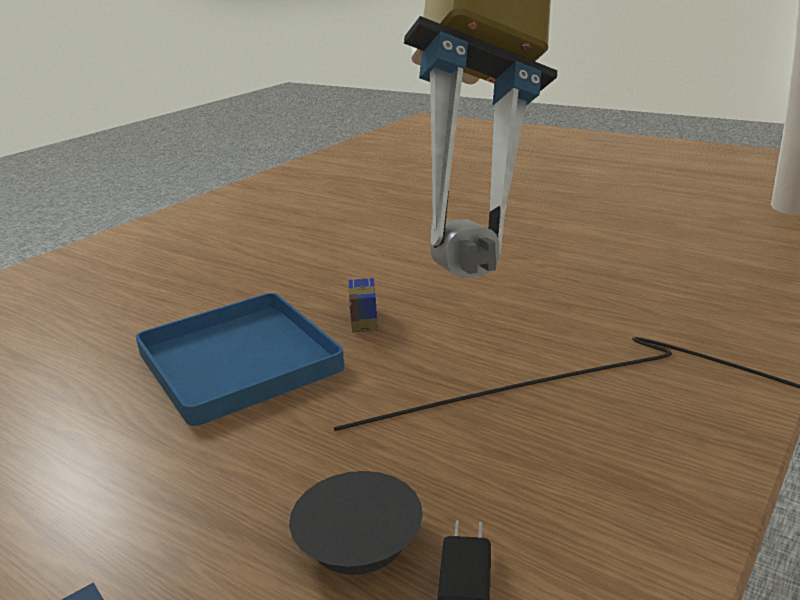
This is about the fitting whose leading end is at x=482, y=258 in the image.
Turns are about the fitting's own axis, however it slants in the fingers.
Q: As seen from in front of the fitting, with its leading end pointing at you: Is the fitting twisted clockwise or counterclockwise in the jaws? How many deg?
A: Counterclockwise, 21°

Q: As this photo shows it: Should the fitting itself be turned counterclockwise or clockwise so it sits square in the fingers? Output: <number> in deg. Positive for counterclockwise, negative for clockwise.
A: -21
